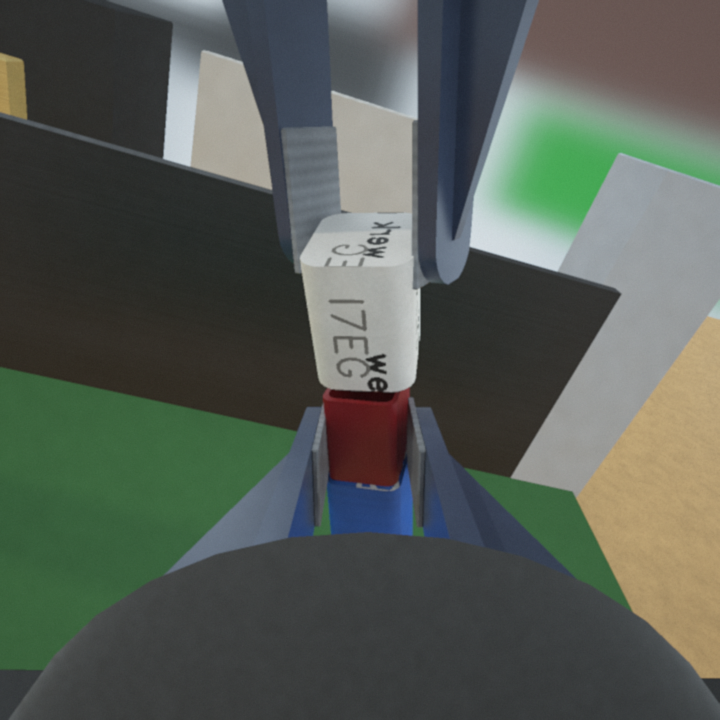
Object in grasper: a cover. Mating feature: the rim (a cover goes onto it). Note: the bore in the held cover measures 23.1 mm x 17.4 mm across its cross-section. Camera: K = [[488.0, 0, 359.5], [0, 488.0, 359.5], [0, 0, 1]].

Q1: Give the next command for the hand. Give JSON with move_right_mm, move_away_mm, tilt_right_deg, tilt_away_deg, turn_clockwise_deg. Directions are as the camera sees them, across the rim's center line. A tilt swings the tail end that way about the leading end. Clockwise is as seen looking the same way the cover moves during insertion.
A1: {"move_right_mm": -1.0, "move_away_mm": -3.9, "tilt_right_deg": 2, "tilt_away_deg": 11, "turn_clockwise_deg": 4}
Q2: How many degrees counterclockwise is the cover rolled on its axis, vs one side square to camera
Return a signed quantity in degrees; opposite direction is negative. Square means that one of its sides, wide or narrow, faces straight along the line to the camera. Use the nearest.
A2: -10.2
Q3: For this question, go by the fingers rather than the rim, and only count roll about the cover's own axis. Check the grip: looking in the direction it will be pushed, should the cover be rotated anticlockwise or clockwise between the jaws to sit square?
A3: It should be rotated clockwise between the jaws.
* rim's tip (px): (368, 379)
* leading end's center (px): (372, 354)
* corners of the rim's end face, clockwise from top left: (347, 357), (410, 361), (395, 406), (319, 400)
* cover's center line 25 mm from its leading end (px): (364, 252)
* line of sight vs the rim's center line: 62.8°
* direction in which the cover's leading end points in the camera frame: [0.07, 0.81, 0.59]
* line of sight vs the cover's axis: 54.6°
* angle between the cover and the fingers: 11.2°
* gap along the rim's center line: 4 mm
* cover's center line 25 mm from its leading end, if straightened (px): (368, 245)
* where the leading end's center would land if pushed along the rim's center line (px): (372, 371)
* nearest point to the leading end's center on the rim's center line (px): (367, 361)
